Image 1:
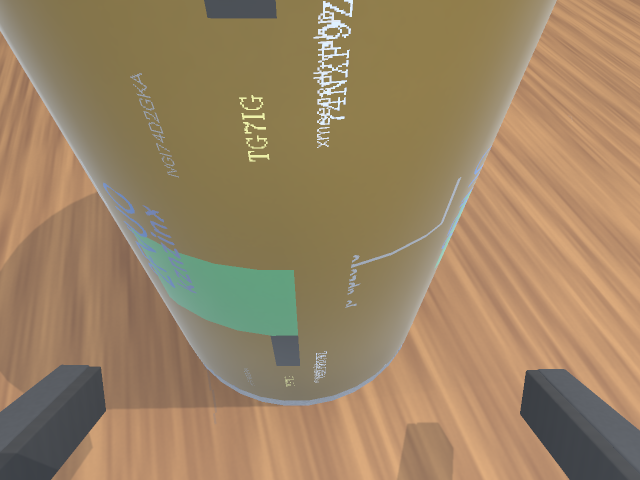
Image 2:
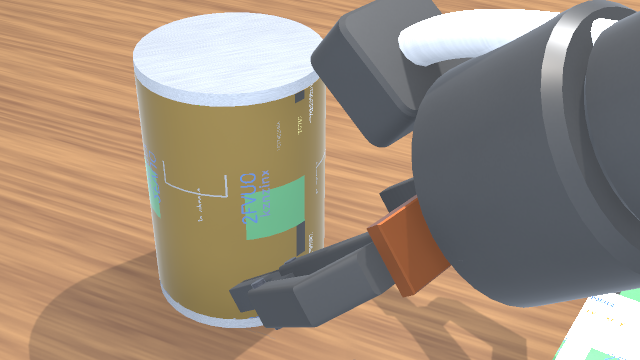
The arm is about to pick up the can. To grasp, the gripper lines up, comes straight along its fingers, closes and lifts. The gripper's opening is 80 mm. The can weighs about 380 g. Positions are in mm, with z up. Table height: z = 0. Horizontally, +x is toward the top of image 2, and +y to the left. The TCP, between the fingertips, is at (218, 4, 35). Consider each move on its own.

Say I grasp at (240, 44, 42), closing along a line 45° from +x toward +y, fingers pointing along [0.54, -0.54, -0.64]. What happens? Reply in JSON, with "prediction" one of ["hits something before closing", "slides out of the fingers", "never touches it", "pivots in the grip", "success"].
{"prediction": "success"}

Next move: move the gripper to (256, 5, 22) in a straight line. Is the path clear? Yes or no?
No

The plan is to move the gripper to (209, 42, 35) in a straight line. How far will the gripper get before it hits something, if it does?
About 25 mm

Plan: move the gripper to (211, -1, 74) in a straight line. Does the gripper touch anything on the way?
No.

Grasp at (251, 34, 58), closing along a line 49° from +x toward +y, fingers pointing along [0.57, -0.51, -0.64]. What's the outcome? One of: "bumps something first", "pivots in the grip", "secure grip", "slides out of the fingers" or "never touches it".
secure grip

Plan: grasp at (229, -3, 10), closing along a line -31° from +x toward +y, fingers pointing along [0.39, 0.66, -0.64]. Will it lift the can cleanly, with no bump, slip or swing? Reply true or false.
false

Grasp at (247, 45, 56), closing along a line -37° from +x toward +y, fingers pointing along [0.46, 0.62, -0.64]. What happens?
It's held firmly, and lifts cleanly.

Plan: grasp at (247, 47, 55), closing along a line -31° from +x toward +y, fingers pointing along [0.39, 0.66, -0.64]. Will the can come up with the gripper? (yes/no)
yes

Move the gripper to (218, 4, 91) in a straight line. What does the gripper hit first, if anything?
Nothing

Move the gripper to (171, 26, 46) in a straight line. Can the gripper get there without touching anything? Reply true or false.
true
